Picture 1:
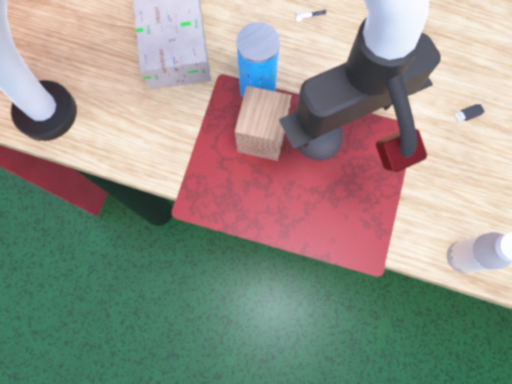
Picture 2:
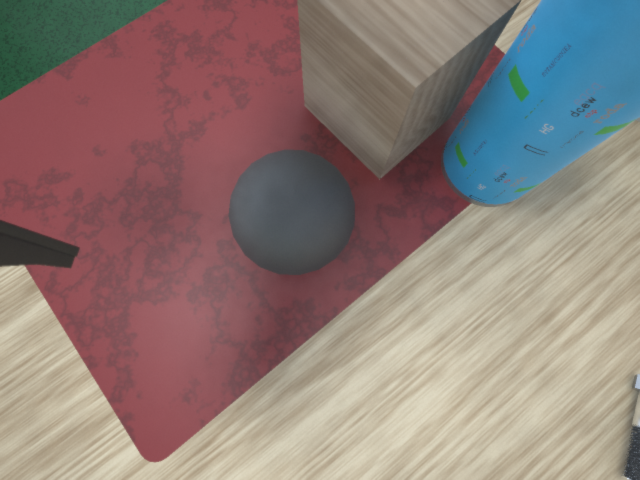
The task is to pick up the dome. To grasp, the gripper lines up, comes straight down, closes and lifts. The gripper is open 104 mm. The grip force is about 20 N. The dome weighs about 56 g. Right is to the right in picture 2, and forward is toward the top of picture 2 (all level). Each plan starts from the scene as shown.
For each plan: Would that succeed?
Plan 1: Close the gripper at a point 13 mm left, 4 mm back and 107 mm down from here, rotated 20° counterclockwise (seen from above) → No.
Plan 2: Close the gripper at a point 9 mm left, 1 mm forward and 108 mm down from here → No.
